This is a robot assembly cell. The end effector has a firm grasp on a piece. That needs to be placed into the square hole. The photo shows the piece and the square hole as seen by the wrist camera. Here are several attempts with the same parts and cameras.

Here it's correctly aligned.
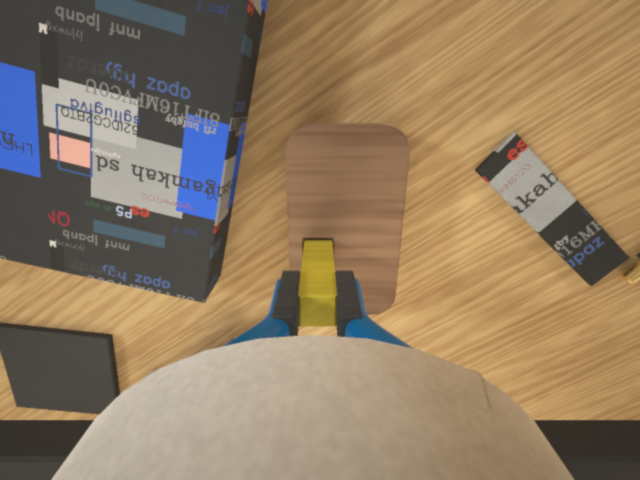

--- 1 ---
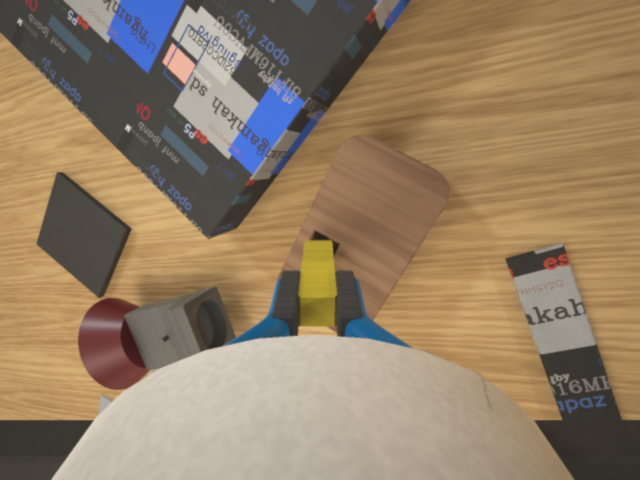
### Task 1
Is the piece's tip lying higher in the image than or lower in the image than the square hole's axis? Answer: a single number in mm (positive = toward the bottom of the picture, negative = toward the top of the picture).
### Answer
0.0

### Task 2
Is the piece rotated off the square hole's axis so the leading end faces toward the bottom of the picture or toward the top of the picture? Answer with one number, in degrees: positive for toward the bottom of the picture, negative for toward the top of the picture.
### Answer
-8

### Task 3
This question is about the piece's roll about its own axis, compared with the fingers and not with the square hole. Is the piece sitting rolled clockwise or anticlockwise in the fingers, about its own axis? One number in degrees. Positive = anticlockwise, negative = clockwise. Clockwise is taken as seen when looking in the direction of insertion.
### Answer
0
